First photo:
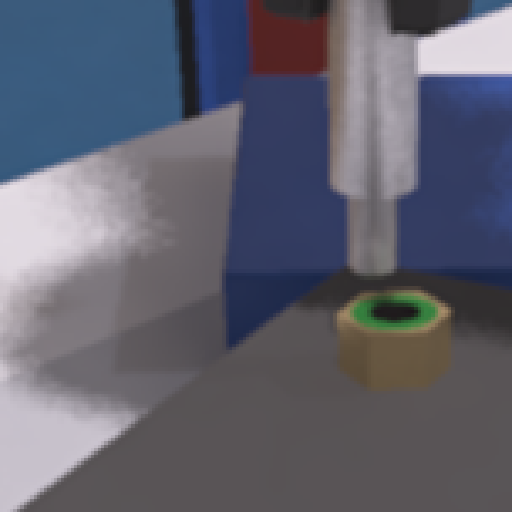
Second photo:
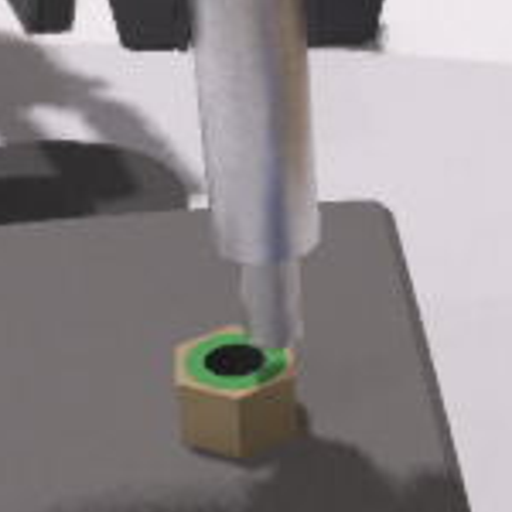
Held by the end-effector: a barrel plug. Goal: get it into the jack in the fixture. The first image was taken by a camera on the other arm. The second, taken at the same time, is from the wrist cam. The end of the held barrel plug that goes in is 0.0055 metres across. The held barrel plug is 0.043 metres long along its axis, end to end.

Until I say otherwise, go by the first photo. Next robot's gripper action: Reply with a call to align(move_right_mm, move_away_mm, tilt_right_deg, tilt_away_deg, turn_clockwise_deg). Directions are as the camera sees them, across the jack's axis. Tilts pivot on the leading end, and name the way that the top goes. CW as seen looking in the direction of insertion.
align(2.4, -3.7, -1, 2, 0)
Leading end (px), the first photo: (373, 271)
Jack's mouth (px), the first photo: (394, 312)
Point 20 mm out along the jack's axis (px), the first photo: (391, 146)
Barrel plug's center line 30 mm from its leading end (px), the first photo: (373, 17)
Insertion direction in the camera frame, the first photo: [-0.03, 0.88, 0.48]
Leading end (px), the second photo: (274, 339)
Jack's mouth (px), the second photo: (234, 360)
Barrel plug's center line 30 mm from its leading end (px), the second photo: (250, 43)
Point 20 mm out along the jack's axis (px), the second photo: (223, 177)
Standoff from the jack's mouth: 4 mm
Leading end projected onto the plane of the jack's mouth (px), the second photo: (275, 370)
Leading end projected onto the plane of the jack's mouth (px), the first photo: (373, 299)
